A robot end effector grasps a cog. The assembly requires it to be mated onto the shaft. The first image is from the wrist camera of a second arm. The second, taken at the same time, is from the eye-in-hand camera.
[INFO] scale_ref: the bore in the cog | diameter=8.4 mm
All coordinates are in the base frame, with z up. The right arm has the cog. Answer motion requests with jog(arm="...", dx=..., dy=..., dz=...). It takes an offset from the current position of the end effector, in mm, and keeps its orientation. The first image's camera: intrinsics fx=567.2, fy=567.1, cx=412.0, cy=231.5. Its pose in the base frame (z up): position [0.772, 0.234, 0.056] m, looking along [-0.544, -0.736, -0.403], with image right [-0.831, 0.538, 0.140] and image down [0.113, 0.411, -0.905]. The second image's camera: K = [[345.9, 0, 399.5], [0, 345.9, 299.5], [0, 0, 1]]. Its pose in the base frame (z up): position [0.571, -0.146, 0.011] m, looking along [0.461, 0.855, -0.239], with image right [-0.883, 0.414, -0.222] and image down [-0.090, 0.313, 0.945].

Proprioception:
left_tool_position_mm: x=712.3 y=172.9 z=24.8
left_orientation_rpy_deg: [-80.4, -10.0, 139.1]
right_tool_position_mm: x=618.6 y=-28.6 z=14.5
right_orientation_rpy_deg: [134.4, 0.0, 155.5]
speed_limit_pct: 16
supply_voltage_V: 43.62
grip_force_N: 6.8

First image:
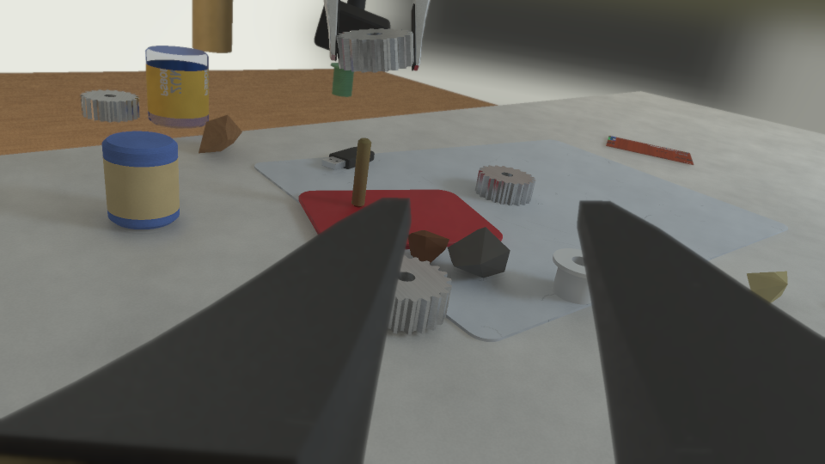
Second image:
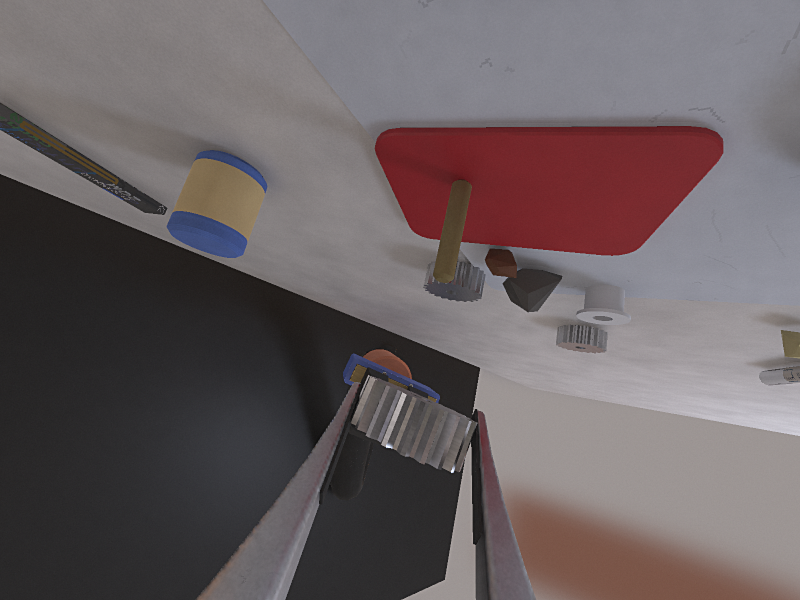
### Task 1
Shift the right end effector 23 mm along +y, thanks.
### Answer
jog(arm="right", dx=0.0, dy=23.0, dz=0.0)
